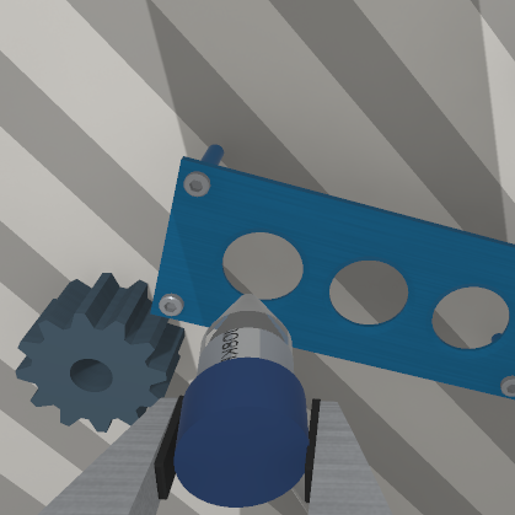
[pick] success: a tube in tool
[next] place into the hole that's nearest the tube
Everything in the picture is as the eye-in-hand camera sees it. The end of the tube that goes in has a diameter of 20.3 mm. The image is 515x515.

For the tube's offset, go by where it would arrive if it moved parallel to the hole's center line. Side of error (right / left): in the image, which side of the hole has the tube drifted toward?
Left
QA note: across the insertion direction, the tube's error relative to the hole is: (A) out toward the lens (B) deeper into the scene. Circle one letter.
A
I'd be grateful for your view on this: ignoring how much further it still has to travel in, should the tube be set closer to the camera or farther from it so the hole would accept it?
farther
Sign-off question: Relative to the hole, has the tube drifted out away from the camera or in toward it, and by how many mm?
In toward the camera, 4.2 mm
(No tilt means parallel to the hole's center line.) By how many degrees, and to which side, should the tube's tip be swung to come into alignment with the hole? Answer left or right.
8 degrees, right
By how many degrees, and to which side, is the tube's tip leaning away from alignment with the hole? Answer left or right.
8 degrees, left
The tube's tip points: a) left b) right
a
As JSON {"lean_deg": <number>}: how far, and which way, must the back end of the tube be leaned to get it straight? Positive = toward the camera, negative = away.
{"lean_deg": -3}
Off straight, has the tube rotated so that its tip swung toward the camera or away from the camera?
Away from the camera
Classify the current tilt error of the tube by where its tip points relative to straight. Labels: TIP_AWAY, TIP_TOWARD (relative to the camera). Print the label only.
TIP_AWAY
